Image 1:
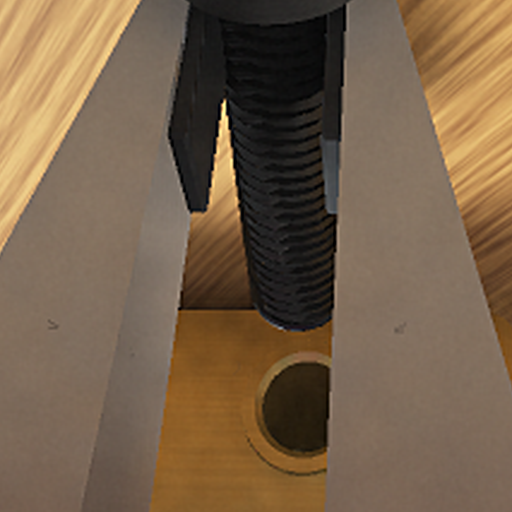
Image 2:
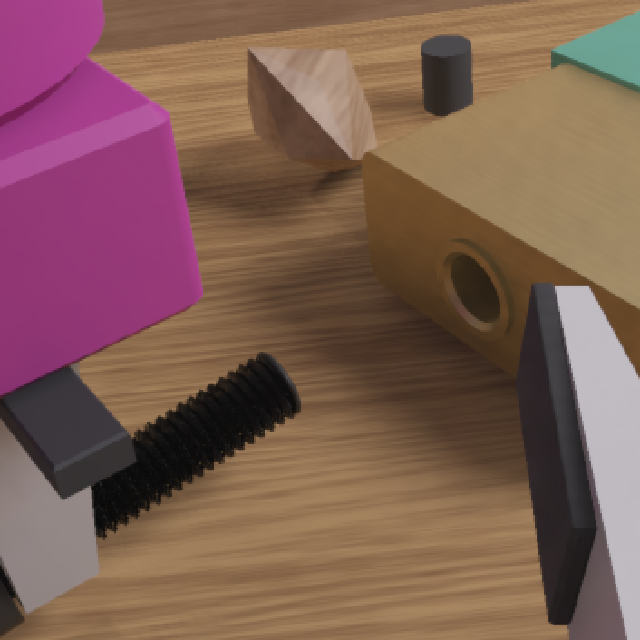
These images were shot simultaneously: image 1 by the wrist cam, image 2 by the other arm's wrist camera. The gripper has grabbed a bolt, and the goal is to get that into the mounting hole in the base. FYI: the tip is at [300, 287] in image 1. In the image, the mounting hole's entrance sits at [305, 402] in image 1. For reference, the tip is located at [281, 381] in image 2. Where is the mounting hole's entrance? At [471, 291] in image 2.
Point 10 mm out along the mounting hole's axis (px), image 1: [302, 383]
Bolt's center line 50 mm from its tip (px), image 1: [283, 67]
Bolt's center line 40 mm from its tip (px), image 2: [120, 484]
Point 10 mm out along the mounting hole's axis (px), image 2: [437, 309]
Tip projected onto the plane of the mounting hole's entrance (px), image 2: [465, 284]
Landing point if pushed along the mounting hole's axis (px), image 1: [315, 408]
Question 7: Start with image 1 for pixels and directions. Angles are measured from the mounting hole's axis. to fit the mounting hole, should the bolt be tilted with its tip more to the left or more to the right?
right
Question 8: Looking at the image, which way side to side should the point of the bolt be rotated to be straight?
Right
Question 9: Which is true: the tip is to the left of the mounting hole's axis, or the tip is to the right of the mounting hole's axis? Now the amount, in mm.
Right, 2 mm
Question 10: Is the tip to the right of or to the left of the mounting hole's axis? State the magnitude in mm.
Right, 2 mm
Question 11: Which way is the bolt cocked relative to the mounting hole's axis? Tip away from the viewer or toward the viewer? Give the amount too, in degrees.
Toward, 6°
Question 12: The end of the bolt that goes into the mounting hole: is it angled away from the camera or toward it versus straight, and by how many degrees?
Toward the camera, 6°
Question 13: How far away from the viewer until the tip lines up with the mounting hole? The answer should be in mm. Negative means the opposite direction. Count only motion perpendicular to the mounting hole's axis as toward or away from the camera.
+1
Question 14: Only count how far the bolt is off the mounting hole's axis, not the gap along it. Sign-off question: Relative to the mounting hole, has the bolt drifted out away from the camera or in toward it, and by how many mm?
In toward the camera, 1 mm
